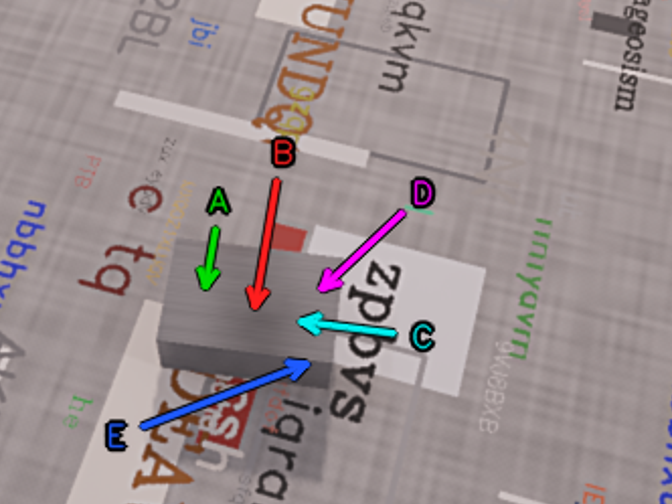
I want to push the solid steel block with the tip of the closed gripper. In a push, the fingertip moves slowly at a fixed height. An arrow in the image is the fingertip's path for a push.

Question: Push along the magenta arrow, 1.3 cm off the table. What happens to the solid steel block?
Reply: It slides, and turns clockwise by about 20° (seen from above).
